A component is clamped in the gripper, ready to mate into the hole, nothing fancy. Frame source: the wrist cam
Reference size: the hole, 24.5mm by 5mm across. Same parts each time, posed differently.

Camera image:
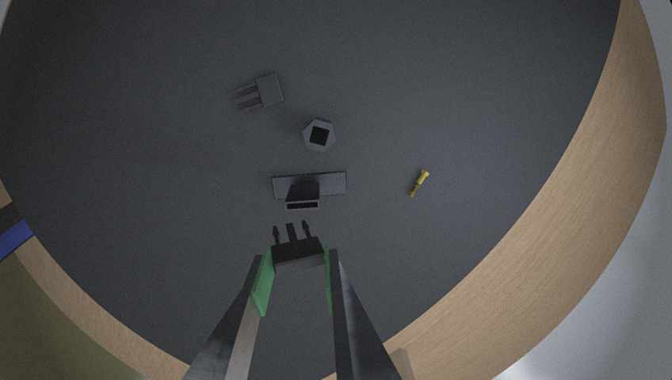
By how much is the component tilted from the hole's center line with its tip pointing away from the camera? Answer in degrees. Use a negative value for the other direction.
4
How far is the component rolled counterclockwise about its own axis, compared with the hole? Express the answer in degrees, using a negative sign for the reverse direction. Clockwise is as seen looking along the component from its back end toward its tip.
2
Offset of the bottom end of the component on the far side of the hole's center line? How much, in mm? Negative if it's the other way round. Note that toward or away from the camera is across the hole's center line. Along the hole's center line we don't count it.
1.8
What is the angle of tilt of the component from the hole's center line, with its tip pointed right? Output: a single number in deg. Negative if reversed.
-14
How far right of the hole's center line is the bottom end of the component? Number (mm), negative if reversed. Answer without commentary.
-6.1
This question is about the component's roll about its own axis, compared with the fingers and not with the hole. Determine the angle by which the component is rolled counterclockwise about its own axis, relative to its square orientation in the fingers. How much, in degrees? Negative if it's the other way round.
0
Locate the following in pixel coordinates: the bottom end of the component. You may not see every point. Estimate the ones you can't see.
[289, 225]

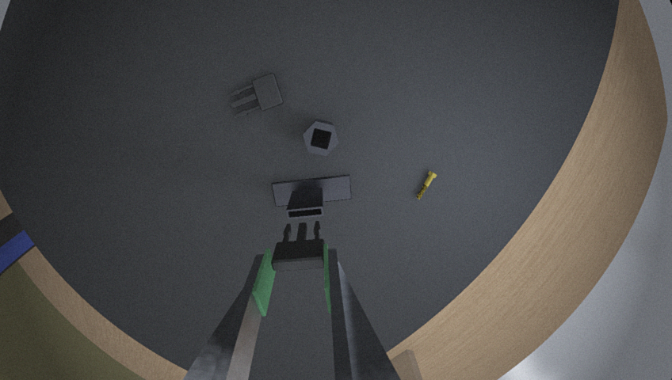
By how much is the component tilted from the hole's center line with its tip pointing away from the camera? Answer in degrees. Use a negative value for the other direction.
0
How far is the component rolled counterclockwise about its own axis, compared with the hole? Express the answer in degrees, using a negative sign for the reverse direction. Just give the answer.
0
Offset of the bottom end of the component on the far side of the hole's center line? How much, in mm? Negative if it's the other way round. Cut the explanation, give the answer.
0.0
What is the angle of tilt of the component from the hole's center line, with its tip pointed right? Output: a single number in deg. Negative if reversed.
0
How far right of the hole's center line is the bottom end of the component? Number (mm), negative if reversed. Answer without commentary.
0.0
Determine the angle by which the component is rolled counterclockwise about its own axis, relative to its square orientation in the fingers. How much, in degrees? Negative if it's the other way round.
0
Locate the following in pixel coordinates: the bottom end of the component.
[303, 225]

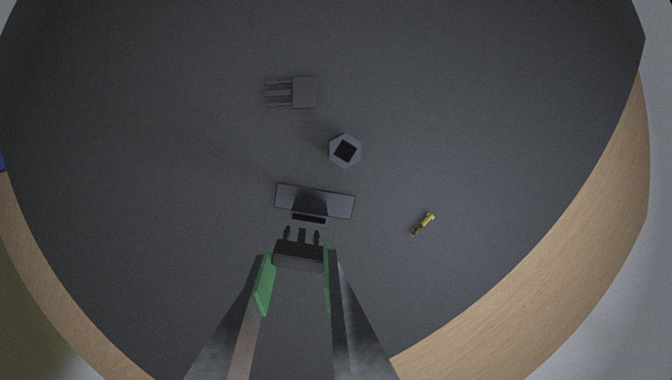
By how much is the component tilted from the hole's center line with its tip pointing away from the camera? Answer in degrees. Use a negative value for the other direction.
0
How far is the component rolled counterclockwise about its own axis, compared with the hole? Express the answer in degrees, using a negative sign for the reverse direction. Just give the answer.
0
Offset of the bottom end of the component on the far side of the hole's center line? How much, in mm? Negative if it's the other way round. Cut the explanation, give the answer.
4.6
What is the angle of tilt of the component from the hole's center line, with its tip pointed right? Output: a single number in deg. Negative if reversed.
0
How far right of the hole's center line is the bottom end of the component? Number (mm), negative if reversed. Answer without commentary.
-3.8
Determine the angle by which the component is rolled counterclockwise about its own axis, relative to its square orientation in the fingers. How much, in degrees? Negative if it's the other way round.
-17
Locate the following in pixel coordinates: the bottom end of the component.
[302, 230]
